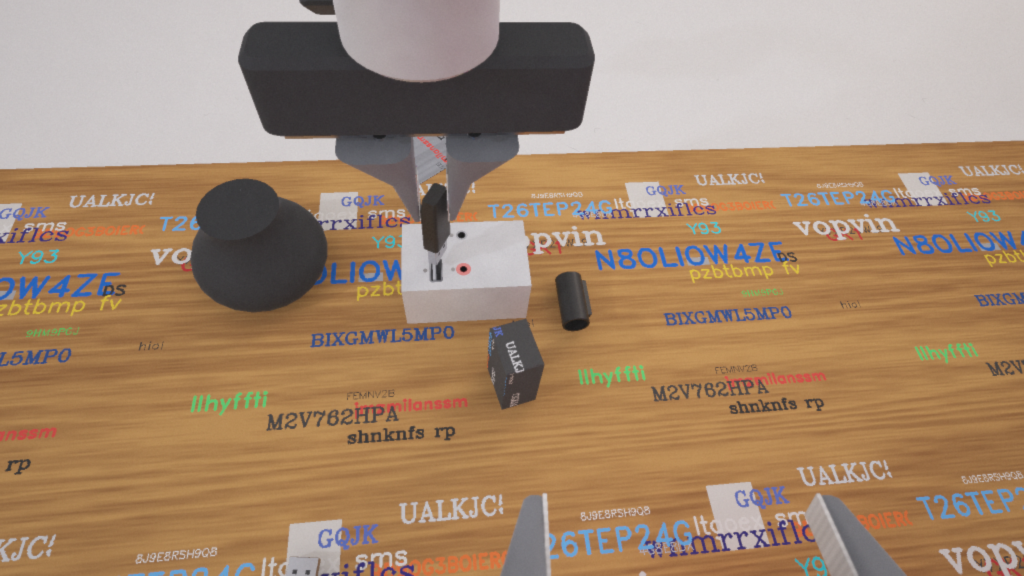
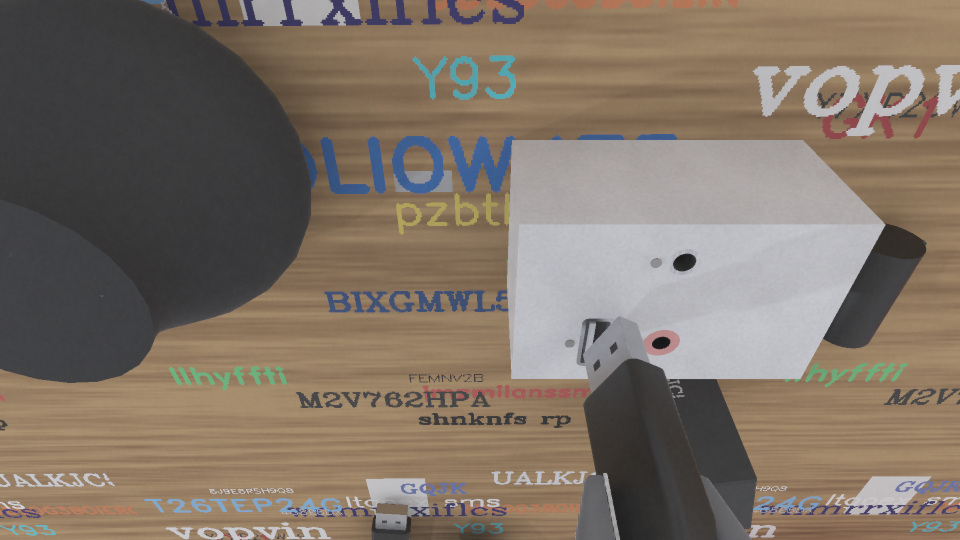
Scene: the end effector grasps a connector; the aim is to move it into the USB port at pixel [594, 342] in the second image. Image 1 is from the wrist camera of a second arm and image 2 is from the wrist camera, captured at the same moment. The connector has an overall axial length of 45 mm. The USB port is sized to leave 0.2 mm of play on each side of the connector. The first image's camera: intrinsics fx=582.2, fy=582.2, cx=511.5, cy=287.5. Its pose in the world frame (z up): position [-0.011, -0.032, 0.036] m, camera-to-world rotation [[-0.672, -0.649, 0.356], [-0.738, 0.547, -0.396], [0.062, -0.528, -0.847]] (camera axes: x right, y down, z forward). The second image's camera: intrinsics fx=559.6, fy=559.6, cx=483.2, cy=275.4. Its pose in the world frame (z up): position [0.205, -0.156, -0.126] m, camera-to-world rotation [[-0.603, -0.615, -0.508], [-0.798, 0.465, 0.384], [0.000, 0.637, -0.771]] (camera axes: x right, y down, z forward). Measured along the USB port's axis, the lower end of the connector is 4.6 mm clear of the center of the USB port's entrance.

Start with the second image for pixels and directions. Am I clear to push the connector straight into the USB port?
Not yet. Turn the connector 28 degrees counterclockwise, as seen from its back end. Move the connector 3 mm left and 5 mm to the far side. Then push it straight in.

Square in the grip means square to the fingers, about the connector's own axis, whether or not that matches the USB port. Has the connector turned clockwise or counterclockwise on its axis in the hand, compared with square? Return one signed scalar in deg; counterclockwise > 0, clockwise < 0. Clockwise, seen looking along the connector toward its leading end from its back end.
-28

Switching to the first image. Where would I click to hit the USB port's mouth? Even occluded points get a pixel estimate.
(435, 270)

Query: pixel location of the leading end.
(437, 255)

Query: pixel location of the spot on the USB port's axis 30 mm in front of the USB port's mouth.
(432, 233)

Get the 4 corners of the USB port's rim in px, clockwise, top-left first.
(430, 260), (440, 259), (441, 280), (431, 281)

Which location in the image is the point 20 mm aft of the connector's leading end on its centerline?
(436, 230)

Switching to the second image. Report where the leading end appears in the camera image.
(609, 338)

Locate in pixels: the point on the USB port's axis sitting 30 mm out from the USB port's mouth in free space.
(622, 474)

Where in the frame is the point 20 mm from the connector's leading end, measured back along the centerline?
(631, 424)

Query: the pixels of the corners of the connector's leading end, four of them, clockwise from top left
(618, 314), (637, 322), (600, 361), (582, 354)

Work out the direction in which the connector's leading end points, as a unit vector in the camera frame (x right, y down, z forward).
[-0.01, -0.63, 0.78]

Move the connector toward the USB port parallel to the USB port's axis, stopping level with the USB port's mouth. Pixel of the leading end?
(605, 322)

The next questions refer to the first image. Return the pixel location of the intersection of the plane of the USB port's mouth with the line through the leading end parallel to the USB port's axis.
(438, 260)
